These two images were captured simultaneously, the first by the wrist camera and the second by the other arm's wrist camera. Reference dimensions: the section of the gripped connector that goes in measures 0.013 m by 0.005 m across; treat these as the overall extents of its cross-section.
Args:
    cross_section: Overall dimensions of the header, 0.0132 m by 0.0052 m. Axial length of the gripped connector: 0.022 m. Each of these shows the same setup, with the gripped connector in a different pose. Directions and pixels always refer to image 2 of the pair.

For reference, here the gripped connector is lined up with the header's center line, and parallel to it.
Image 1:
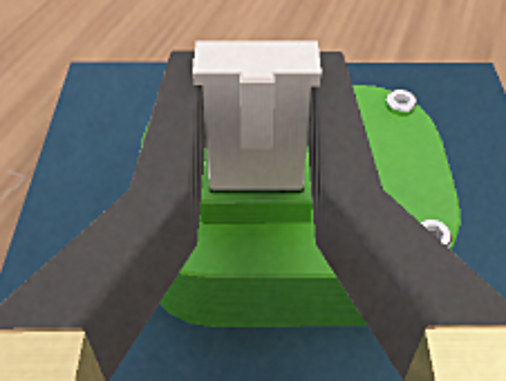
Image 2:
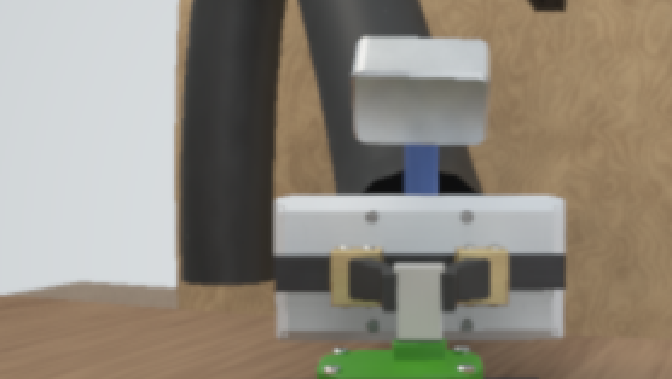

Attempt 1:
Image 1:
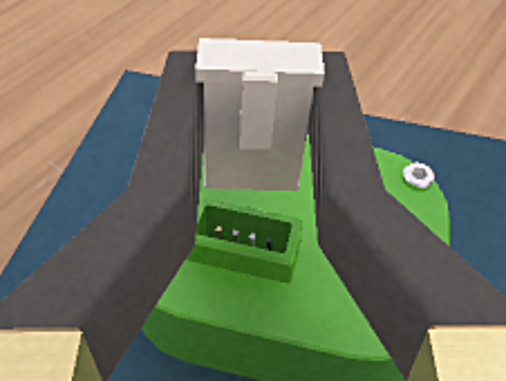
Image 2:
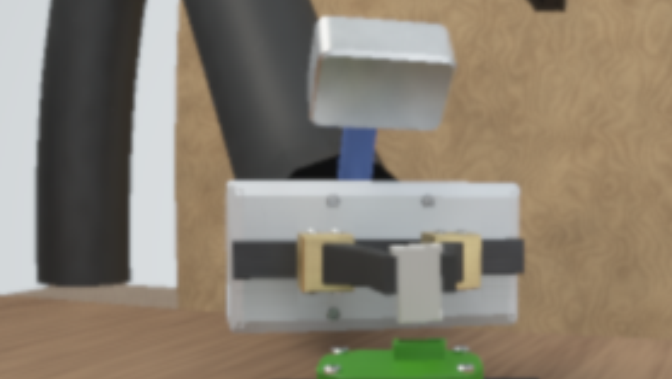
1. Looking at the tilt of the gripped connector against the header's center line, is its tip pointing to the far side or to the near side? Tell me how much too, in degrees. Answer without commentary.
far side, 1°

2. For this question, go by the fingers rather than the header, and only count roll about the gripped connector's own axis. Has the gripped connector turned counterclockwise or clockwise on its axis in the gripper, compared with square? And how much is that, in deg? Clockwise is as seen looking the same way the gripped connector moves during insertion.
0°

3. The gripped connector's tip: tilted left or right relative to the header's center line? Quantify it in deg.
right, 2°

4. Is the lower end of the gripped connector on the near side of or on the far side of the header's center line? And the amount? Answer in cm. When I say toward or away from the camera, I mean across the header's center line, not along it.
near side, 0.40 cm

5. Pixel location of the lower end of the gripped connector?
(419, 320)

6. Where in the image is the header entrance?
(419, 340)

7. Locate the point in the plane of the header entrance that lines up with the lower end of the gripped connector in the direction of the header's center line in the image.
(419, 343)

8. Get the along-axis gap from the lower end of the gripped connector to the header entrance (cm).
0.68 cm

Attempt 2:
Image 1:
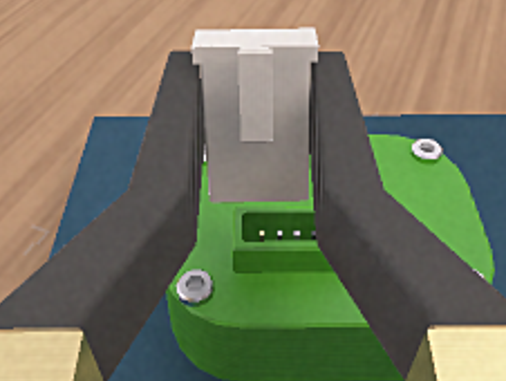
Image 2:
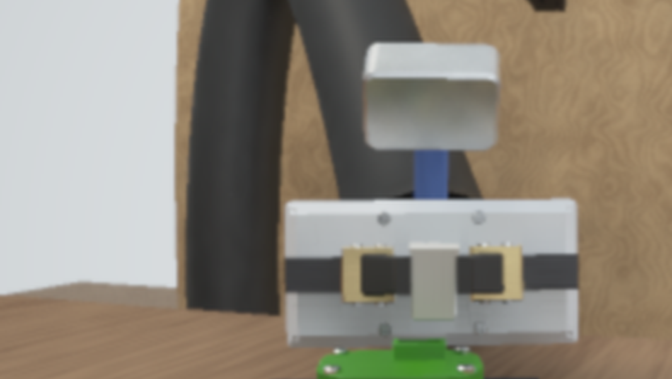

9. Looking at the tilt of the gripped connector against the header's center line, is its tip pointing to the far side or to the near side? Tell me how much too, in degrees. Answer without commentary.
far side, 12°

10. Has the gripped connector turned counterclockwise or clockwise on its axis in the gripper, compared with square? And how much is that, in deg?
0°

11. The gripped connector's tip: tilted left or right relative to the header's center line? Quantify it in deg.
left, 1°

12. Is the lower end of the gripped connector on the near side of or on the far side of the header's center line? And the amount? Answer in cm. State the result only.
far side, 0.02 cm

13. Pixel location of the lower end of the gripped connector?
(433, 316)

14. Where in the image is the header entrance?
(419, 340)

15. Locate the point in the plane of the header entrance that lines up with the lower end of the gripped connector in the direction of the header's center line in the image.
(433, 340)

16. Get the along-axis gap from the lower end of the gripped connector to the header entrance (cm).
0.73 cm
